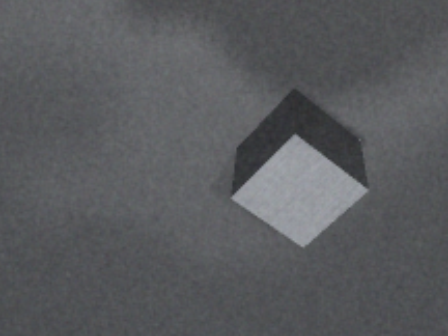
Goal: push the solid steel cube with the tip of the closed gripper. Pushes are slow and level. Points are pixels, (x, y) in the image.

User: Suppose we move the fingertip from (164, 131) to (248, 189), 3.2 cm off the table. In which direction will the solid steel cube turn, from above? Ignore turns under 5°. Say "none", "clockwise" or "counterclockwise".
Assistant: counterclockwise

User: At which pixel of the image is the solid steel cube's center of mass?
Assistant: (298, 167)

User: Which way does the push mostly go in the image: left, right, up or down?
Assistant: right
